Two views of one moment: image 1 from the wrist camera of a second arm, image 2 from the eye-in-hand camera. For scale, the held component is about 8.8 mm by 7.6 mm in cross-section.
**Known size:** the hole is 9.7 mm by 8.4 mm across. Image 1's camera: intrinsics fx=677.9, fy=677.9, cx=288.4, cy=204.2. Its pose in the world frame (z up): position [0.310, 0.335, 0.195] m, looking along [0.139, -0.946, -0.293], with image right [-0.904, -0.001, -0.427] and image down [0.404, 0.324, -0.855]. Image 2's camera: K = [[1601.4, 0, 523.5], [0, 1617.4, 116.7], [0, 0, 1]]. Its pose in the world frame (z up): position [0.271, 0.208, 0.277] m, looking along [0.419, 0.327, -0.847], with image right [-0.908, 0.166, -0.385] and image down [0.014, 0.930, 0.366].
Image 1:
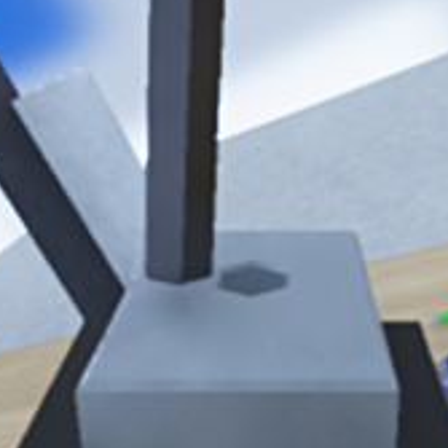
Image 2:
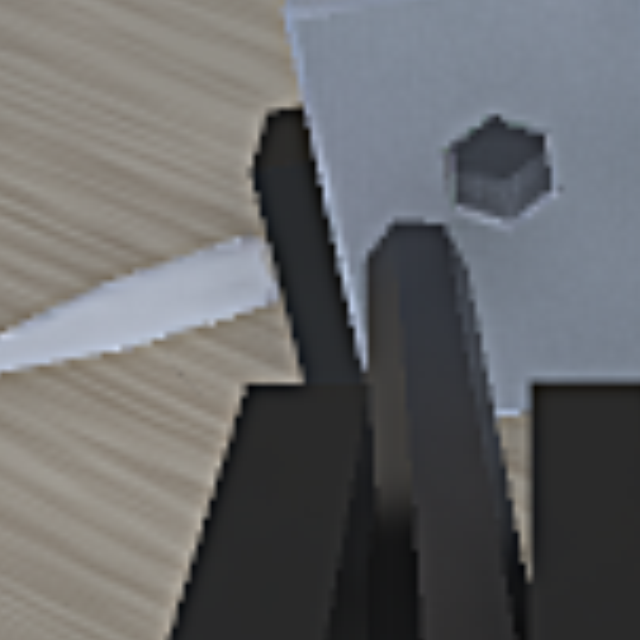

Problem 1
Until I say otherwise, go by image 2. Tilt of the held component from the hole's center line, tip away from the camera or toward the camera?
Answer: away

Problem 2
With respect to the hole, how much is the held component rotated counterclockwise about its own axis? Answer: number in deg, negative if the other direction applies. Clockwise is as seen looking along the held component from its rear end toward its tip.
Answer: 14

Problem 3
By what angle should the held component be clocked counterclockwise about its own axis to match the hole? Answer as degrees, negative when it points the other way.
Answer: -14
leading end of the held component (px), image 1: [177, 273]
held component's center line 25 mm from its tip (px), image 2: [427, 384]
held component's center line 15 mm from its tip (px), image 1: [181, 147]
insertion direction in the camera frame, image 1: [0.00, 0.95, 0.32]
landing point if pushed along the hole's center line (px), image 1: [178, 297]
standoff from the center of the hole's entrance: 3.1 mm

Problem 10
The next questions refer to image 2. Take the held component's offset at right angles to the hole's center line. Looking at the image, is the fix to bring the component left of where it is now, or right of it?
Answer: The fix is to bring it right.

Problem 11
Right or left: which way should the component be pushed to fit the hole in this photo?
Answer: It should be pushed to the right.

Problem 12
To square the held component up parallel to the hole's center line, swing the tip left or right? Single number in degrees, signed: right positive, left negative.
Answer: 3

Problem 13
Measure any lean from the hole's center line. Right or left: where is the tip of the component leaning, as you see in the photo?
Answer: left
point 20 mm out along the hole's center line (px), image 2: [507, 271]
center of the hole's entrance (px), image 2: [500, 173]
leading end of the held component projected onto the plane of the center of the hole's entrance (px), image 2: [416, 248]
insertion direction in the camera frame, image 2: [-0.04, -0.33, 0.94]
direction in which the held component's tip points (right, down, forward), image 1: [-0.07, 0.96, 0.26]
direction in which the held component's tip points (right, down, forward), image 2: [-0.10, -0.25, 0.96]
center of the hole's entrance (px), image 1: [252, 277]
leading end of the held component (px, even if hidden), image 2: [415, 263]

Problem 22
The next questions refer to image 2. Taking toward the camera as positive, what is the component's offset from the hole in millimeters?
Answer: -6.9 mm

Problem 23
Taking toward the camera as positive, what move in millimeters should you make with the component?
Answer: 6.9 mm
